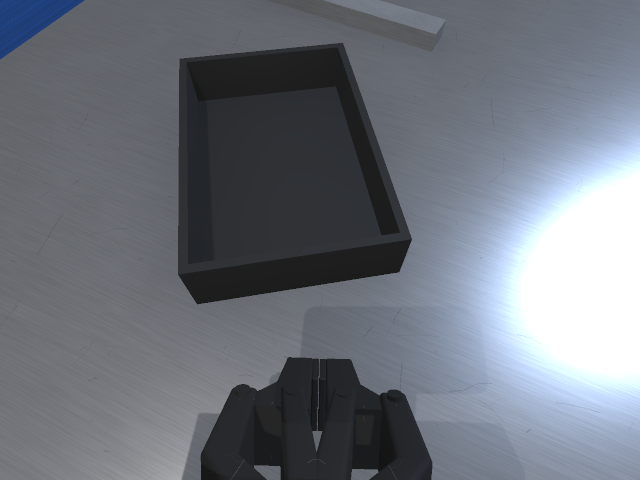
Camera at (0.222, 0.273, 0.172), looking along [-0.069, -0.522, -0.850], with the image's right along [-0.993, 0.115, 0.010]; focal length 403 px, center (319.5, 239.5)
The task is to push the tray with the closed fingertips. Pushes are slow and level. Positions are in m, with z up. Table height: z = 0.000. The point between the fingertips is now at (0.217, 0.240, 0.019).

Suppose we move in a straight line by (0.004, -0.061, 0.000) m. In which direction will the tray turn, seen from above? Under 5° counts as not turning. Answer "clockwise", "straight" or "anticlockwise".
straight

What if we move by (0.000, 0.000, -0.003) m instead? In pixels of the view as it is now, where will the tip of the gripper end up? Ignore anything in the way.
(317, 385)

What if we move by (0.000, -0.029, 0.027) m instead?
(309, 279)

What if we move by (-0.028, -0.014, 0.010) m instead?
(390, 327)

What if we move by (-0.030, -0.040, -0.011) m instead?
(375, 287)

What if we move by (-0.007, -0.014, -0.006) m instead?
(330, 348)
